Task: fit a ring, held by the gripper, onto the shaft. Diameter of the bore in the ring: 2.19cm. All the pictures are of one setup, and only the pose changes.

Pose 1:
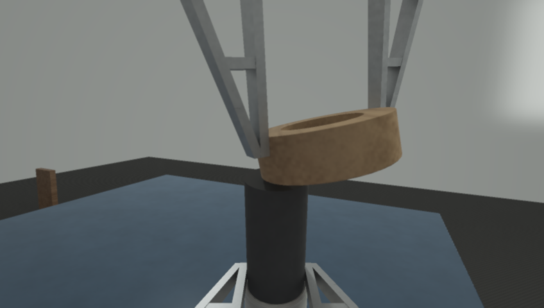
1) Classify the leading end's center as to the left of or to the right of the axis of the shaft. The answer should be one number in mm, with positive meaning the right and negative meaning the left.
14

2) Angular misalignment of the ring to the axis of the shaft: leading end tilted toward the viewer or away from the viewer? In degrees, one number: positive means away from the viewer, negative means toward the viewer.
-7

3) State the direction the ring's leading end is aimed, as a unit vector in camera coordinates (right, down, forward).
[0.20, 0.97, 0.17]

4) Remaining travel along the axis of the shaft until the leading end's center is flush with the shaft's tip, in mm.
4 mm

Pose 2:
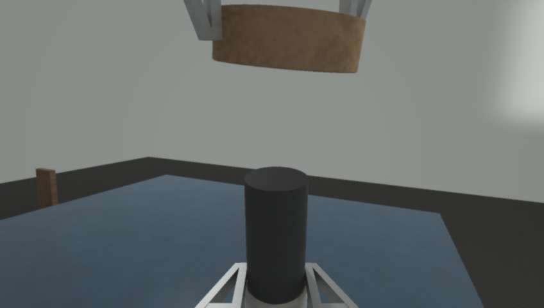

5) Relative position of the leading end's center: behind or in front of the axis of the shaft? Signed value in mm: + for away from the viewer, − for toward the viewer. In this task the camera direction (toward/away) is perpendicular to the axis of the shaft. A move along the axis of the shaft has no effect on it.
4

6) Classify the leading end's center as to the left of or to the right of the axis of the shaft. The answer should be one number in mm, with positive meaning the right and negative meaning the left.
2

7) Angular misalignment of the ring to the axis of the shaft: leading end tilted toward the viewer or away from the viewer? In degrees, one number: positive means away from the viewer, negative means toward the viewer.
2

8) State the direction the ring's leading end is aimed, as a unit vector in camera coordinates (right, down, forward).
[-0.08, 0.94, 0.33]

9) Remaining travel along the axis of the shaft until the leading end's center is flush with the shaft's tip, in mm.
30 mm

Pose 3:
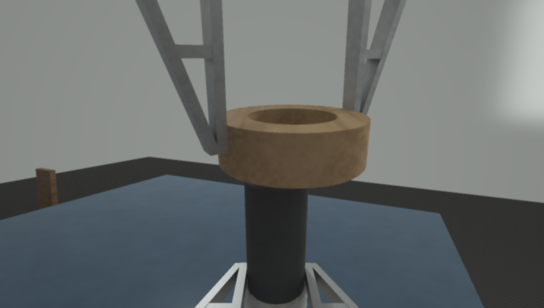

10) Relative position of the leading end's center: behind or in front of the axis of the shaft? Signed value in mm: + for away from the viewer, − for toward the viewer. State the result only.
-4

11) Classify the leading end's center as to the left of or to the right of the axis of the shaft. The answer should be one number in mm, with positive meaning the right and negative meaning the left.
4

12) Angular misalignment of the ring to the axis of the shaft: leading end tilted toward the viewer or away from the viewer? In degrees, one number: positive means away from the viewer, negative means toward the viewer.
0

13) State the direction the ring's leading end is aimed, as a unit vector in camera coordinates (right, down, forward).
[0.00, 0.95, 0.30]

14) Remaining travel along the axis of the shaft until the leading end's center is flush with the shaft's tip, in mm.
7 mm
